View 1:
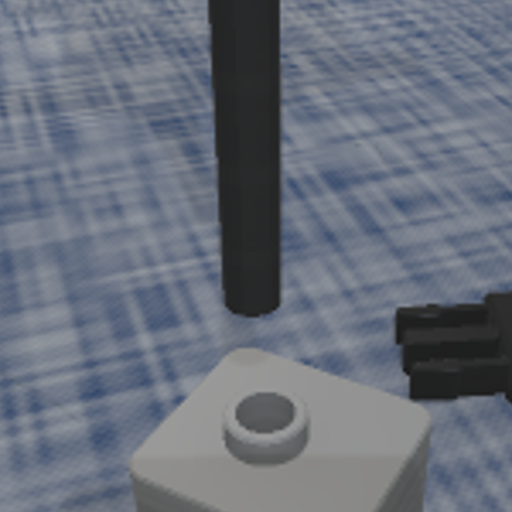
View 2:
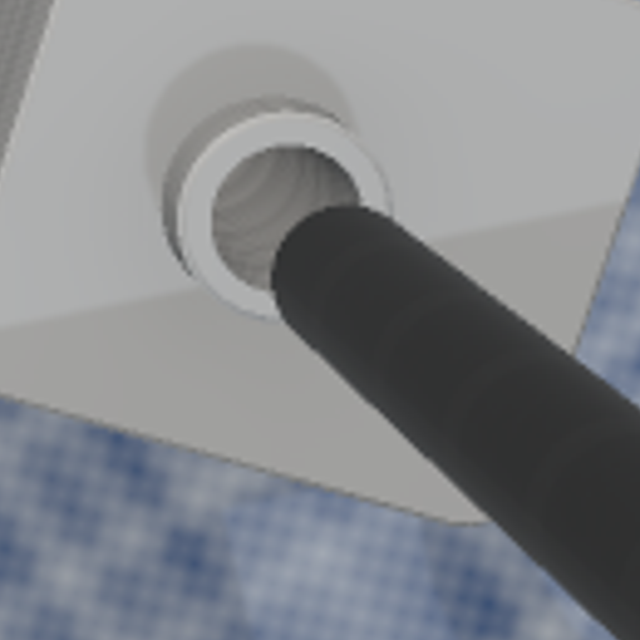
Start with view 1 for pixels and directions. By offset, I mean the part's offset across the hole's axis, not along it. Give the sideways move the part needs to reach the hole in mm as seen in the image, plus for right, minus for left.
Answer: +1.0 mm
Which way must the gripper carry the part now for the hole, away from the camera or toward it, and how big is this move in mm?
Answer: Toward the camera, 1.5 mm.
